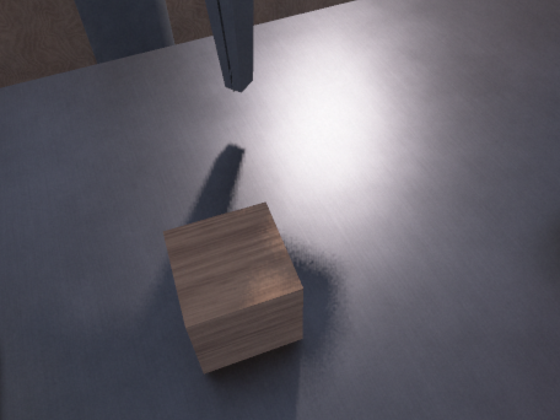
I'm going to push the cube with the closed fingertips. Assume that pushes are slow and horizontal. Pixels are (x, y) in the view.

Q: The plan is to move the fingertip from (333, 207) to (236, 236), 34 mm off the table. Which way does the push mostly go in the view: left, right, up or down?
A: left

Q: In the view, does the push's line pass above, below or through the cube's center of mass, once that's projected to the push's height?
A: Above it

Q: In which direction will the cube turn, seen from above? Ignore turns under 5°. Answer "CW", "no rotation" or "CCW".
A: CCW
